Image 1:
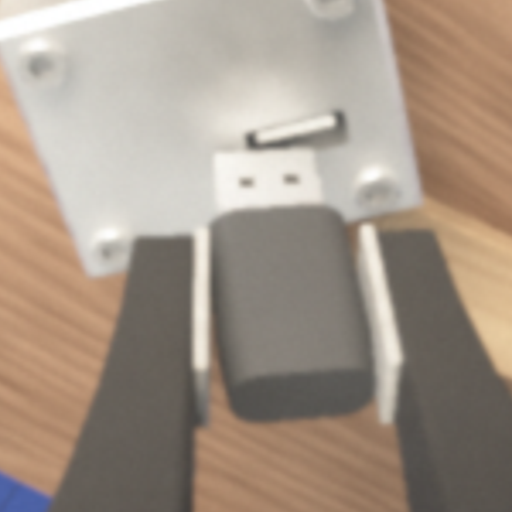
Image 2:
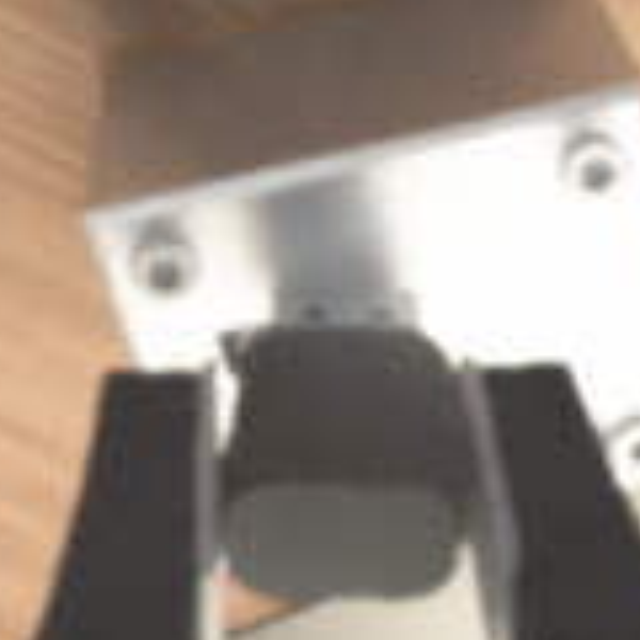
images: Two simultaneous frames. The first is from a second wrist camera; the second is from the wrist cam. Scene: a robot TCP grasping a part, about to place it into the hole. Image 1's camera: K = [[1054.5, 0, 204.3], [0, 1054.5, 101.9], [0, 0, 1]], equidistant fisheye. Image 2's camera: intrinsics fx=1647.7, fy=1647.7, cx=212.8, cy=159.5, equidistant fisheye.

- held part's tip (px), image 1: (263, 163)
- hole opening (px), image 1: (297, 138)
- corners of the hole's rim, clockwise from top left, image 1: (242, 132), (343, 108), (351, 143), (252, 166)
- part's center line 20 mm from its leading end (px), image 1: (283, 282)
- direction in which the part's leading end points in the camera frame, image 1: [-0.07, -0.61, 0.79]
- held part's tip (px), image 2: (347, 312)
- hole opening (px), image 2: (293, 339)
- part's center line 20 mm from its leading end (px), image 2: (344, 427)
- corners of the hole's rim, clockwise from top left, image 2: (211, 331), (361, 297), (375, 347), (227, 380)
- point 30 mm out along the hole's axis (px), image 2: (307, 582)
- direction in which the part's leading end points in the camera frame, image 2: [0.08, -0.31, 0.95]
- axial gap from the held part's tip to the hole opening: 0.8 mm
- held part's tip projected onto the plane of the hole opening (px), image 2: (346, 307)
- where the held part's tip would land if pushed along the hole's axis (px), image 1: (262, 160)
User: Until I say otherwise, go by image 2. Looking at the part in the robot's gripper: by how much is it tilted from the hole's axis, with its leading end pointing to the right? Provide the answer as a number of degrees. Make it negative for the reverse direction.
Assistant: 3
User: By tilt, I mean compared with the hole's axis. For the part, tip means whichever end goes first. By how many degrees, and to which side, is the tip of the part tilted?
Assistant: 3° to the right
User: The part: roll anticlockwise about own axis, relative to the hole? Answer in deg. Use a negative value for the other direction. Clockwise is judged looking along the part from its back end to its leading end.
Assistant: -14
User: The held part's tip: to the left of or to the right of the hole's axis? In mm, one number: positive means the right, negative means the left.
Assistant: 4.5
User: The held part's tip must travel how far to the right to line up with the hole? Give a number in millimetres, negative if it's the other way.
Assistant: -4.5
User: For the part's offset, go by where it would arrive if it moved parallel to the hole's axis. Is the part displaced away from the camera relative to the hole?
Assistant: No
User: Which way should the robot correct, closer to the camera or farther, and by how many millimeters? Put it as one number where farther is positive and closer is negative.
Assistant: +2.7 mm
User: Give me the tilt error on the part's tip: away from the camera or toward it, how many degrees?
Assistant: Away from the camera, 9°
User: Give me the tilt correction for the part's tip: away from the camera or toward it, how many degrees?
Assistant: Toward the camera, 9°
